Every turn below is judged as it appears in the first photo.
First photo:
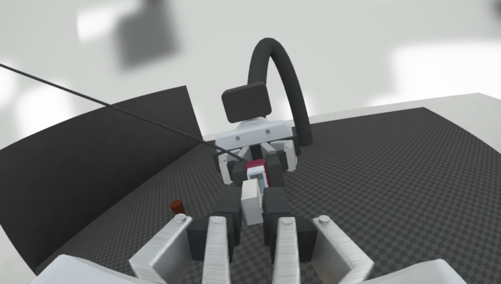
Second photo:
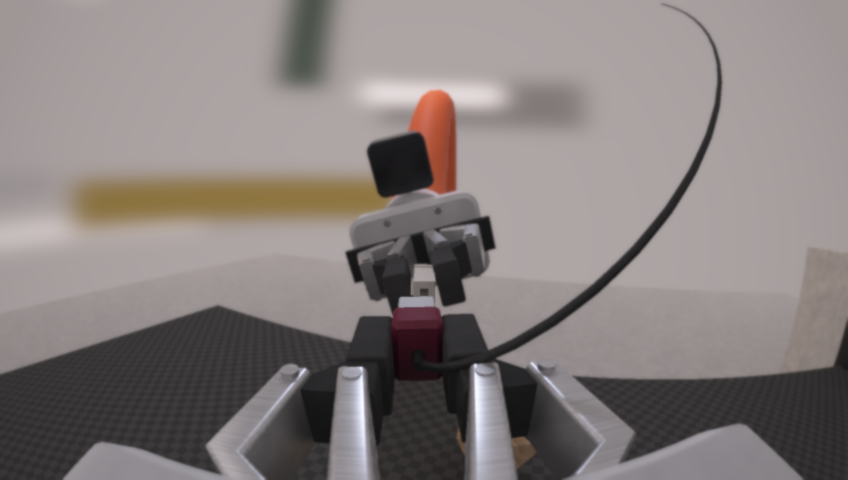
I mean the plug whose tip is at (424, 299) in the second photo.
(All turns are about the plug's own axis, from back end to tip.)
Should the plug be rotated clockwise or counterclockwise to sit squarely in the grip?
clockwise
